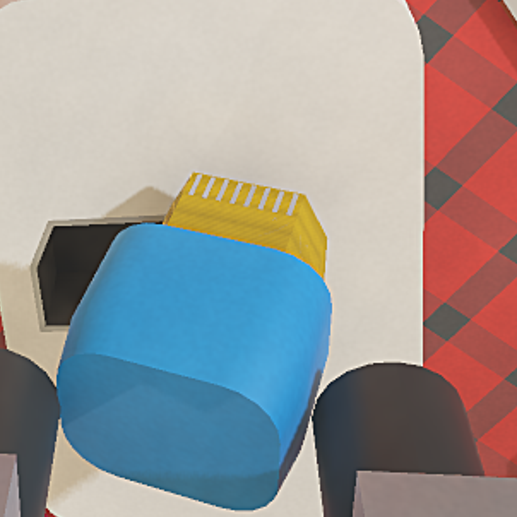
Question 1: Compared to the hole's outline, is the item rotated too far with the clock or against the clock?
with

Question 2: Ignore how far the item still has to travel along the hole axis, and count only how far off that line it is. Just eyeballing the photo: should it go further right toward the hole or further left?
It should go further left.

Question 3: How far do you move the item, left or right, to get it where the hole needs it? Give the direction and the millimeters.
15.2 mm left

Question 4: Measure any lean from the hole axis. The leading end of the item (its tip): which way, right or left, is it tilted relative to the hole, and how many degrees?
Right, 17°

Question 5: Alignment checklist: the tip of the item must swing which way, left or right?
left

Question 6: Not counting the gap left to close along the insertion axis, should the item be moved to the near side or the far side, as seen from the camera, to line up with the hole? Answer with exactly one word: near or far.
far

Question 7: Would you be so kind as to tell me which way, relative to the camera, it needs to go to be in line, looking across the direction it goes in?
Away from the camera

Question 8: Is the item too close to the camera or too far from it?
Too close

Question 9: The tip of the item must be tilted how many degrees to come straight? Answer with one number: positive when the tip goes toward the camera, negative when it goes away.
-10°

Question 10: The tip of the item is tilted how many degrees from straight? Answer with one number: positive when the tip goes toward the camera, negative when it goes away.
+10°
